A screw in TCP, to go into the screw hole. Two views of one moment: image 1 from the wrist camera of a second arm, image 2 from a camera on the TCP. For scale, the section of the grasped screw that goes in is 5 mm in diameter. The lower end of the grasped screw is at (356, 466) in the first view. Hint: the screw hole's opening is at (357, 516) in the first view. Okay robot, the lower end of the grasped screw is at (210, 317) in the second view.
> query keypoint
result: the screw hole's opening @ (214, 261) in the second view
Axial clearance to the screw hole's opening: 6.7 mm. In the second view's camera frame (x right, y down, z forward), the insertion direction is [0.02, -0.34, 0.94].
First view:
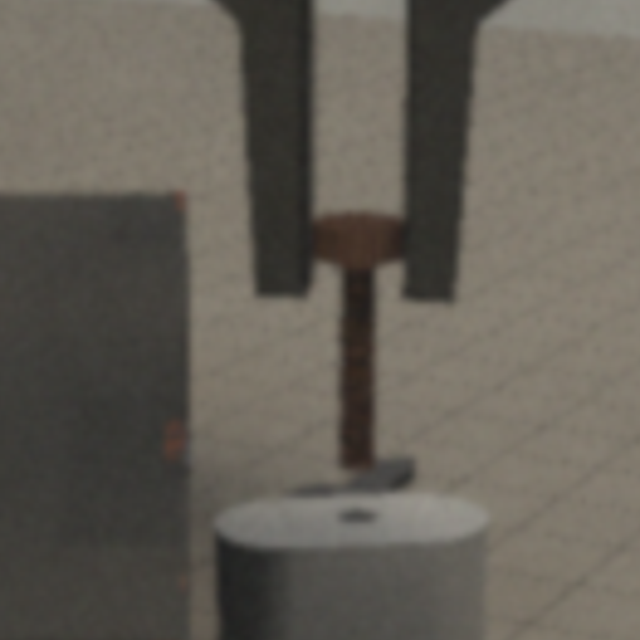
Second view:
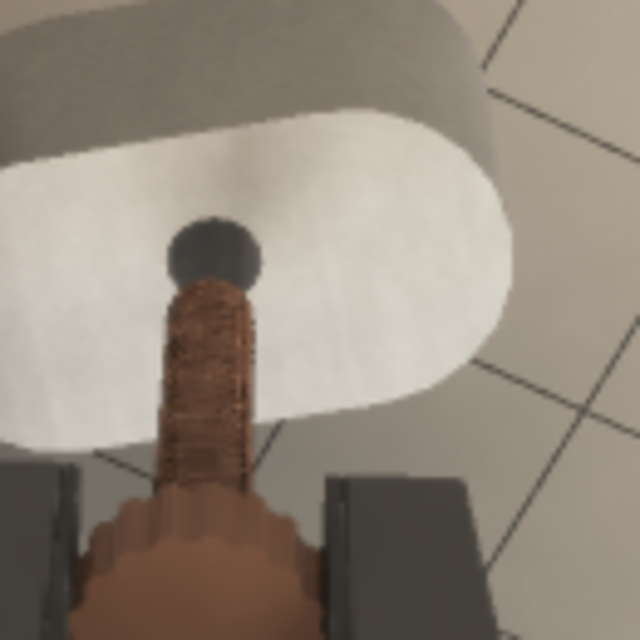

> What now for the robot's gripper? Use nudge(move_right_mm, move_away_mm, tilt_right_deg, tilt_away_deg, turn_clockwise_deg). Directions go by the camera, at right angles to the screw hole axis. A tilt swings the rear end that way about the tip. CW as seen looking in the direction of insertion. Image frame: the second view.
nudge(0.1, 0.0, 0, 0, 0)
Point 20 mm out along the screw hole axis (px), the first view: (358, 365)
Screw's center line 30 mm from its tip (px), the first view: (358, 236)
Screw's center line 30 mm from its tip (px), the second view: (197, 628)
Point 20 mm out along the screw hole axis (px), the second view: (207, 440)
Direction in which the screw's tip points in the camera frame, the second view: [0.02, -0.34, 0.94]
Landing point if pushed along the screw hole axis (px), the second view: (212, 261)
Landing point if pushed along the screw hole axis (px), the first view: (356, 516)
